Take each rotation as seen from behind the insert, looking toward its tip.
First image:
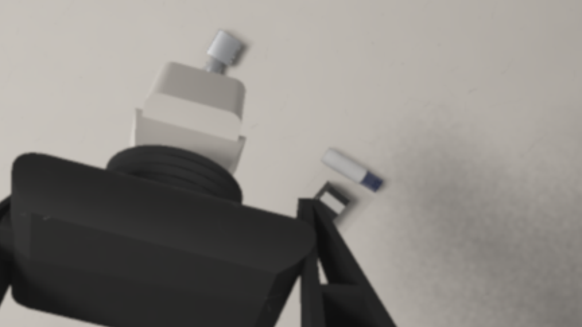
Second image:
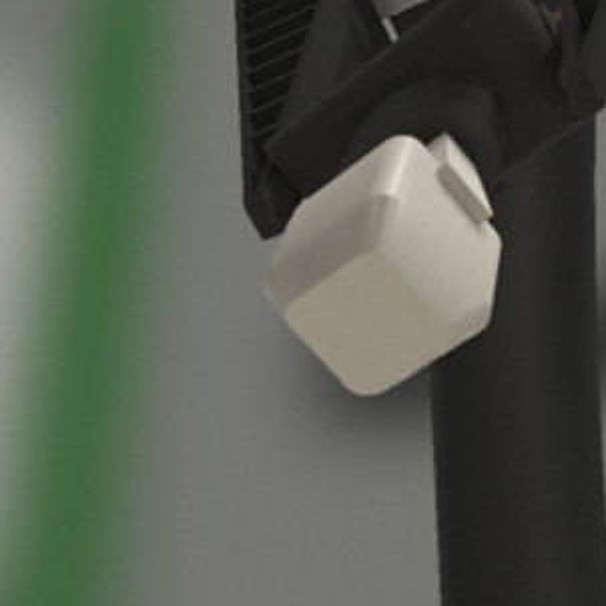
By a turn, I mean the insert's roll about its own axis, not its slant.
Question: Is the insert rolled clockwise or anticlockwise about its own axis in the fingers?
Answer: clockwise
